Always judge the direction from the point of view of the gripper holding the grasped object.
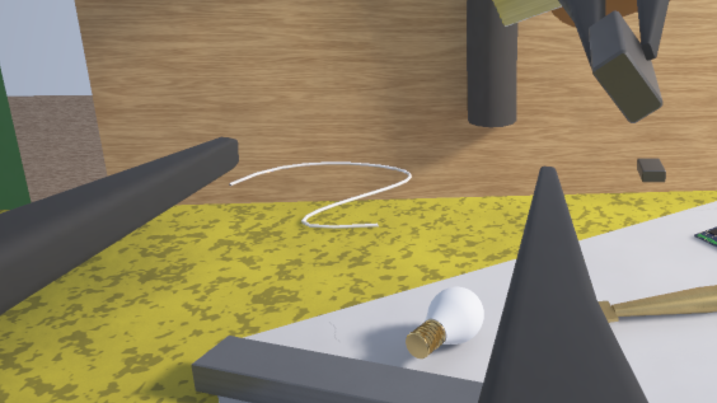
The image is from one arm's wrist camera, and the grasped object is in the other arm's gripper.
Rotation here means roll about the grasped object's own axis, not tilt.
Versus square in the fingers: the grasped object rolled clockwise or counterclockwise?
clockwise
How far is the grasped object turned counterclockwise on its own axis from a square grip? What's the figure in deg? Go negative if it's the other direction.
-14
